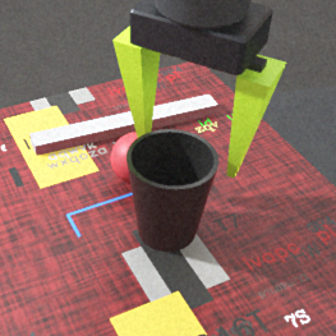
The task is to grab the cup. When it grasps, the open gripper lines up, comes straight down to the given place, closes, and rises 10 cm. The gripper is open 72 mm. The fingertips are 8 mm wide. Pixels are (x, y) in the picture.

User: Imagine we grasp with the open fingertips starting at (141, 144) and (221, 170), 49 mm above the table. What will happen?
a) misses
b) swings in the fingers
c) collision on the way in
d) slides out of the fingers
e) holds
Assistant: d
